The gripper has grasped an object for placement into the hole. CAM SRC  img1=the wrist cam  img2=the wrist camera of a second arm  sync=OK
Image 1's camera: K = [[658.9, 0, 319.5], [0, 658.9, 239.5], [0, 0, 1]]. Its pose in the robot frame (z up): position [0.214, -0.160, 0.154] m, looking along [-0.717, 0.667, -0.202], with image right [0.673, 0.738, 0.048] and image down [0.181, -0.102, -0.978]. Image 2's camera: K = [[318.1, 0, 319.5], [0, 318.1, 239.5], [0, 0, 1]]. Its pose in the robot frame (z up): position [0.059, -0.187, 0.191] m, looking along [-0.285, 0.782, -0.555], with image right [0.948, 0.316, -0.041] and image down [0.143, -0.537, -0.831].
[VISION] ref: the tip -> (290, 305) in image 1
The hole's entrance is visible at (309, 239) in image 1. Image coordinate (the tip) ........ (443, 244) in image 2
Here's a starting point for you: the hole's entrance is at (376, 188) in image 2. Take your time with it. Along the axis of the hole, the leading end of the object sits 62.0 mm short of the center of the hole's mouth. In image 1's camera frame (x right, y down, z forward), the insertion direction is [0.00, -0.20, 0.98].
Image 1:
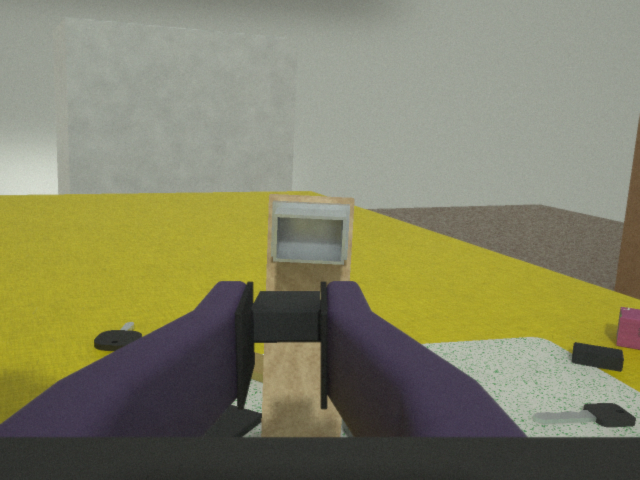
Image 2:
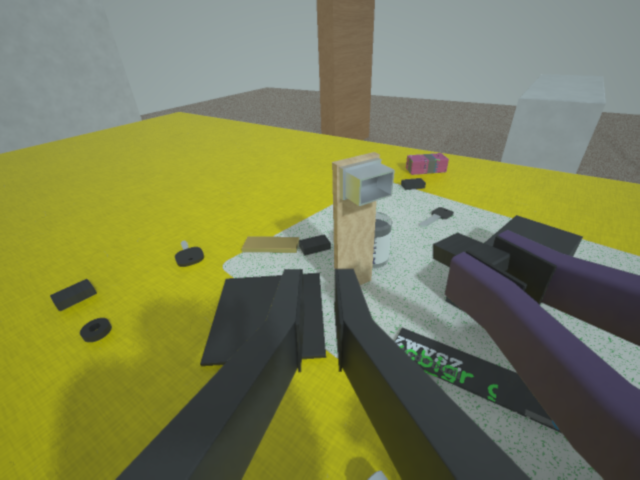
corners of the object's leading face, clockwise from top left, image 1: (263, 293), (317, 293), (317, 316), (263, 316)
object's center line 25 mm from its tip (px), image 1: (286, 322)
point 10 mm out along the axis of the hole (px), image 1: (309, 245)
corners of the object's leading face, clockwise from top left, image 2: (432, 244), (455, 233), (454, 245), (432, 255)
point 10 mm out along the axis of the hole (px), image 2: (386, 193)
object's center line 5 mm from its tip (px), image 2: (451, 248)
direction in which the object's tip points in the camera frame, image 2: [-0.48, -0.36, 0.80]
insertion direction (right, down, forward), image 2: [-0.49, -0.47, 0.74]
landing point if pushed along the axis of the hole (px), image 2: (370, 199)
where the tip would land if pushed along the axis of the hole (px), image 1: (297, 256)
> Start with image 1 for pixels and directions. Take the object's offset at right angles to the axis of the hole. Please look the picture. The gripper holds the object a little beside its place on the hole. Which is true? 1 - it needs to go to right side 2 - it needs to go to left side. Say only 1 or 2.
1
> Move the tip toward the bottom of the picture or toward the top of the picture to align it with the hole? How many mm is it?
up, 7 mm
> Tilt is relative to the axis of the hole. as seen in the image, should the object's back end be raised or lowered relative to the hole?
it should be lowered.
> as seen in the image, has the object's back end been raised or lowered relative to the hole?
it's been raised.
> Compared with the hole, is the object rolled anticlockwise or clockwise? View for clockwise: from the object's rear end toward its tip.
anticlockwise
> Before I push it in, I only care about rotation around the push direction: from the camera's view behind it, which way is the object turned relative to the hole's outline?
Counterclockwise
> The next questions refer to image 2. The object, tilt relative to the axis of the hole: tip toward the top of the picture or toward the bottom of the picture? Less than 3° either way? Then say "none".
down
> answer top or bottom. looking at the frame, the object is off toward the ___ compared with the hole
bottom
